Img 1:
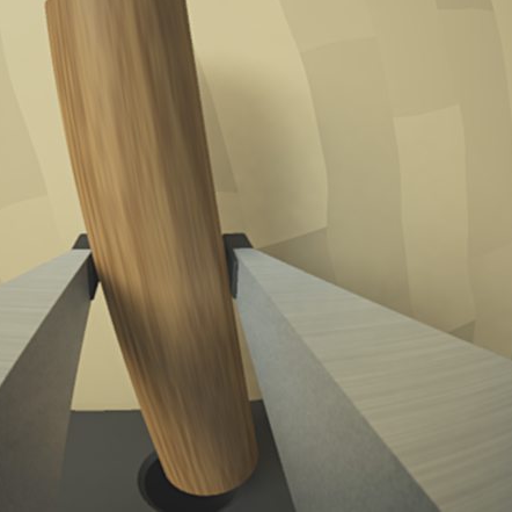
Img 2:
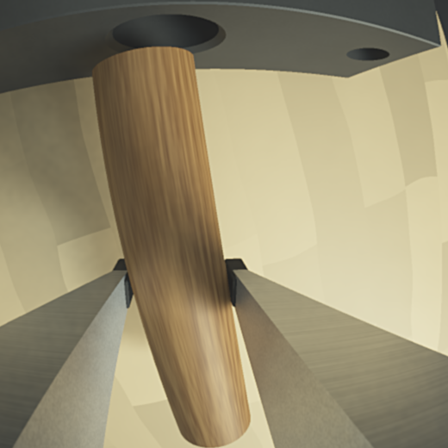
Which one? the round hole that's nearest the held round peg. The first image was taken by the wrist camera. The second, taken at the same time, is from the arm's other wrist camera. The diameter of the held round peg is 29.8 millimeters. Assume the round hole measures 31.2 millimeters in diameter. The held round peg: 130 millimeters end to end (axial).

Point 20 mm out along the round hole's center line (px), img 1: [185, 436]
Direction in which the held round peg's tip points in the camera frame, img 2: [-0.14, -0.96, -0.24]
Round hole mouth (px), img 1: [191, 476]
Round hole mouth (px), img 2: [165, 39]
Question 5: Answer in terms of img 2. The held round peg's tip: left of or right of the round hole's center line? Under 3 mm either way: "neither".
Left
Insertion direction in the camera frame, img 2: [-0.04, -0.97, -0.23]
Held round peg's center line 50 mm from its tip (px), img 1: [177, 331]
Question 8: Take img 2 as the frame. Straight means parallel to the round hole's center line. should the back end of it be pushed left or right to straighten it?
left
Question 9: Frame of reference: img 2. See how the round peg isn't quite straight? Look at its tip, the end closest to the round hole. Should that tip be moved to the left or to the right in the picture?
Right
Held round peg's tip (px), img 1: [210, 457]
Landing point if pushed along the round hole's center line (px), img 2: [142, 41]
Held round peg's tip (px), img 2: [142, 65]
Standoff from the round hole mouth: 8.0 mm
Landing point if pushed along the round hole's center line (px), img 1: [212, 472]
